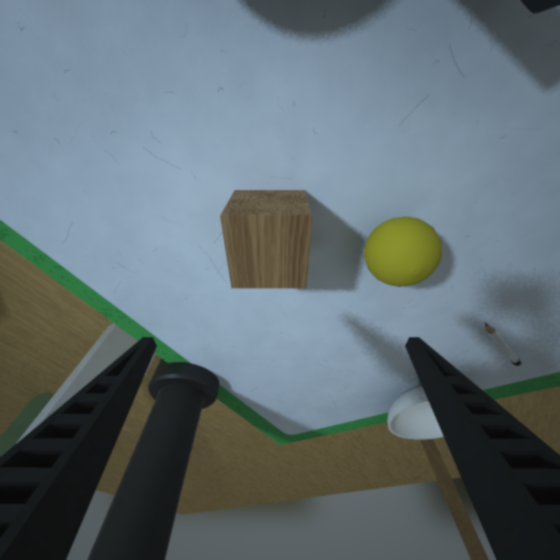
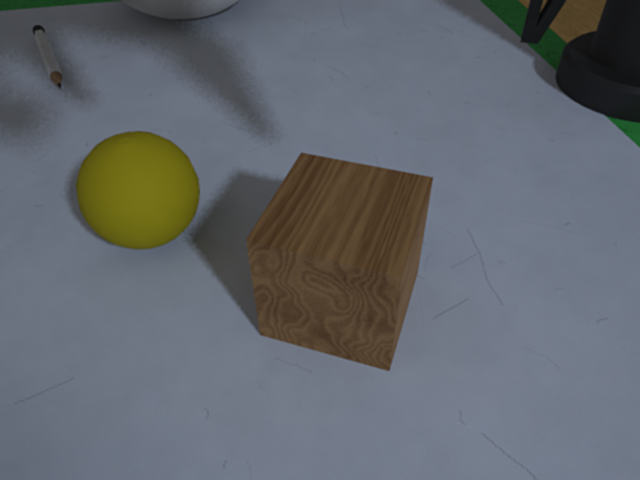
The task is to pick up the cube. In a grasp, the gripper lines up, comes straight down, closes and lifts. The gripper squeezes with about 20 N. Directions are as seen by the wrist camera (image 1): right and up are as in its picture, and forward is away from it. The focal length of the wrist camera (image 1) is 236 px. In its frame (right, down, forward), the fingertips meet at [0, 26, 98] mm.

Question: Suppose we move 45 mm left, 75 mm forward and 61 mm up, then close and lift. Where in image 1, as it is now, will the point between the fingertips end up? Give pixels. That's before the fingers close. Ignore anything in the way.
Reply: [219, 232]

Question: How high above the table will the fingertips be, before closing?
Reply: 22 mm

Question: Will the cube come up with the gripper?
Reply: No.
